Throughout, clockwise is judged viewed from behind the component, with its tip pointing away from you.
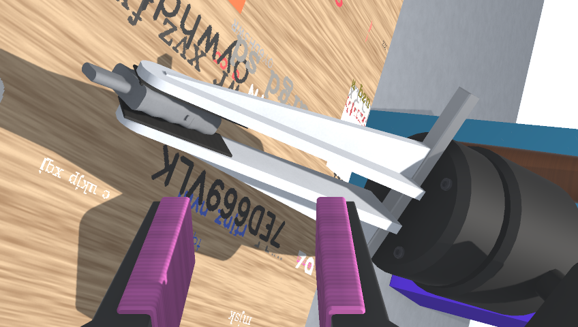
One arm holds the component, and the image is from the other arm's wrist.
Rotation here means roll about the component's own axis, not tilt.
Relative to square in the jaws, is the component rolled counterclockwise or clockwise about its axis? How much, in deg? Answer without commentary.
0 degrees
